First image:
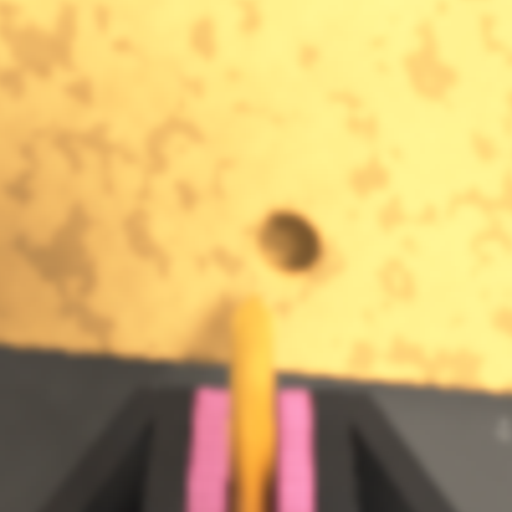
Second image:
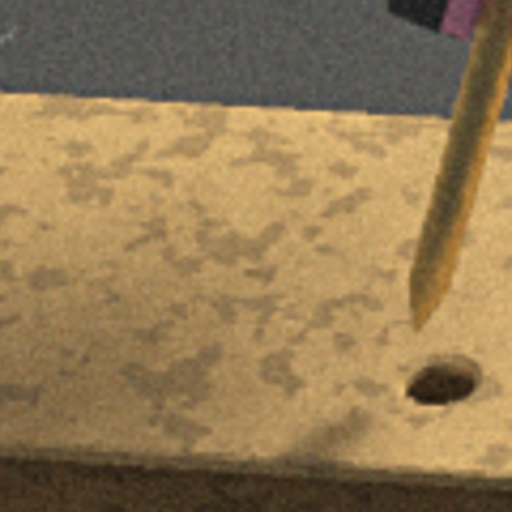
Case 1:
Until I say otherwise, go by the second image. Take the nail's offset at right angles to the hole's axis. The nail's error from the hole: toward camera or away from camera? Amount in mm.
Toward camera, 2.1 mm.
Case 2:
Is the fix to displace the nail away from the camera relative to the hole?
Yes
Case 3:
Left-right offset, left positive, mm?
1.6 mm
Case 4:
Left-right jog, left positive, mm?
-1.6 mm
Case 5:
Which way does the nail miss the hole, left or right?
left
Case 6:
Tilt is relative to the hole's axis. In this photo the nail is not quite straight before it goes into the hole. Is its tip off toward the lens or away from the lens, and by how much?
Away from the lens, 7°
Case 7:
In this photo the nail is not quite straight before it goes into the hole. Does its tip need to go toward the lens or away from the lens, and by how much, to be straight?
Toward the lens, 7°
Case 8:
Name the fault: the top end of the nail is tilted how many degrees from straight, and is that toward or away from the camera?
7 degrees toward the camera
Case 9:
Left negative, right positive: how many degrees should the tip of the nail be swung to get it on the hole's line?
18°
